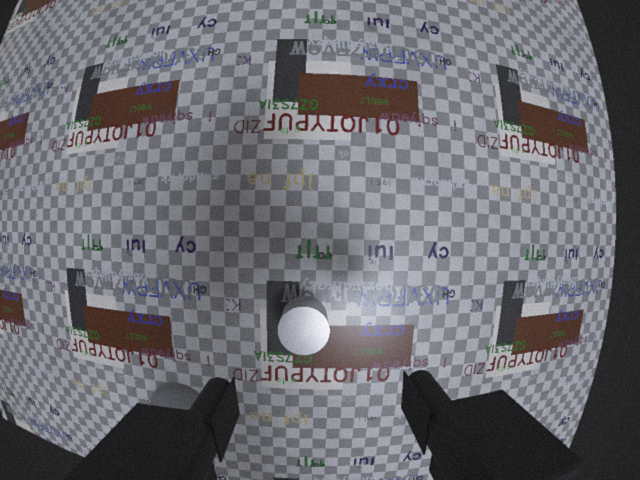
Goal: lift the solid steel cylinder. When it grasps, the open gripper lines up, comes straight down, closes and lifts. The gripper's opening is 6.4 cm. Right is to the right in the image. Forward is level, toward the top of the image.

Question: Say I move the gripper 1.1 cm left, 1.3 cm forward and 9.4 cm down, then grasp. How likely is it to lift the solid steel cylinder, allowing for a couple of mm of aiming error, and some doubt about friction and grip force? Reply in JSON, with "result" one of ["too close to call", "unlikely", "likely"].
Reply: {"result": "likely"}

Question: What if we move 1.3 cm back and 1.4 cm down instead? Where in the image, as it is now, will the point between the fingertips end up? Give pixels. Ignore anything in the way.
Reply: [319, 405]

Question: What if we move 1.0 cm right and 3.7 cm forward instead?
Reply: [348, 303]

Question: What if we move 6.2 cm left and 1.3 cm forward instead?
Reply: [163, 357]

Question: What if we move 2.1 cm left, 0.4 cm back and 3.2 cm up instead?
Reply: [252, 454]

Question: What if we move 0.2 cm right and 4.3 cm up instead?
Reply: [331, 474]

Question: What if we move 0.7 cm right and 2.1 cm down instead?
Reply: [333, 372]

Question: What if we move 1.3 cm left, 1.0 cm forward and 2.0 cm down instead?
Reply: [289, 352]

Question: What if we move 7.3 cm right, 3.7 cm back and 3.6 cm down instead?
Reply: [450, 410]
